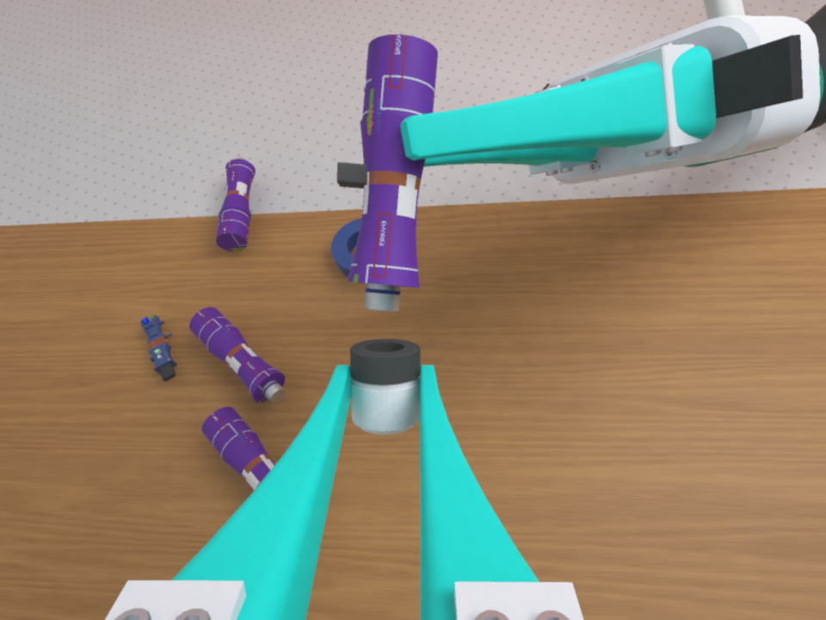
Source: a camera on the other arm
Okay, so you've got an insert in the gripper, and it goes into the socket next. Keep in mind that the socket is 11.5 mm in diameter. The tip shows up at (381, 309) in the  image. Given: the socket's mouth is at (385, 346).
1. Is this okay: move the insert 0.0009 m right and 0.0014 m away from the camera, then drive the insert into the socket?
No. Tilt the insert's back end 6° left and 9° toward the camera, pivoting on its tip. Then make that move, and slide it straight in.

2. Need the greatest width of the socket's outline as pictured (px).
39 px

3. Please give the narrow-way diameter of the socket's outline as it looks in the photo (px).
10 px

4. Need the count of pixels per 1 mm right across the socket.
3.4

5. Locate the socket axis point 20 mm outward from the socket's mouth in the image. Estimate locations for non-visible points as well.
(384, 280)

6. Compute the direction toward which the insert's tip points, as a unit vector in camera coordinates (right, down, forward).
[-0.09, 1.00, 0.03]

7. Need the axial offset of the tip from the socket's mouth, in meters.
0.0115 m

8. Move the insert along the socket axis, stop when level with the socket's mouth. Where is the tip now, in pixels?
(382, 348)

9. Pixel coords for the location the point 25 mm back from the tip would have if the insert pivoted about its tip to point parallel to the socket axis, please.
(379, 222)
